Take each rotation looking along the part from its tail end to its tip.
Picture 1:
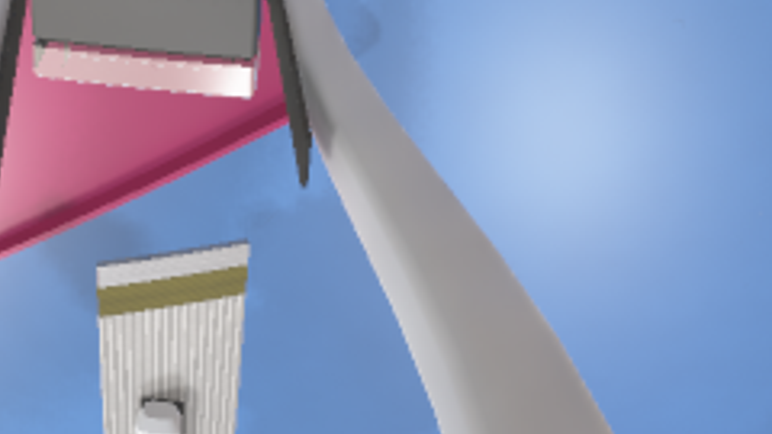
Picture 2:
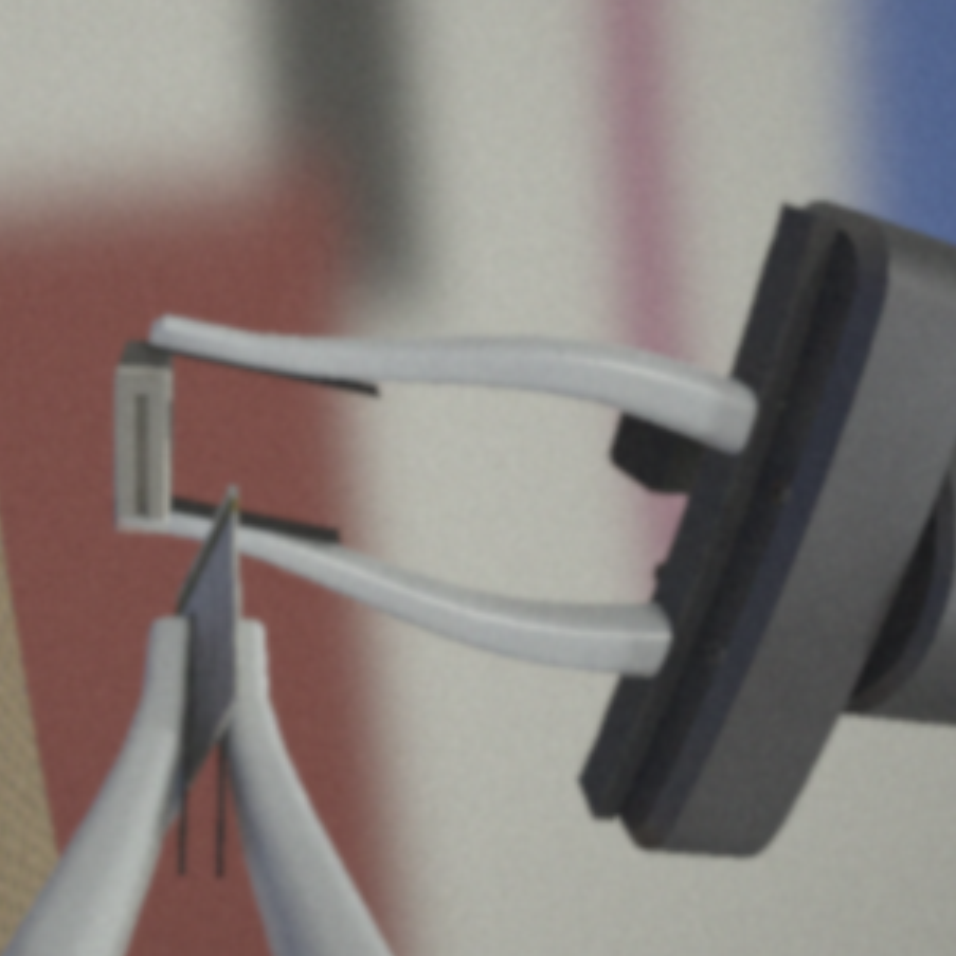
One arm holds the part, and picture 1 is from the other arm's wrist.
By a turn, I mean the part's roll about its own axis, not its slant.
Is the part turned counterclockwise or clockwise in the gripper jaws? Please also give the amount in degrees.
clockwise, 23 degrees
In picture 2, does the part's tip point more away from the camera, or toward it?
away
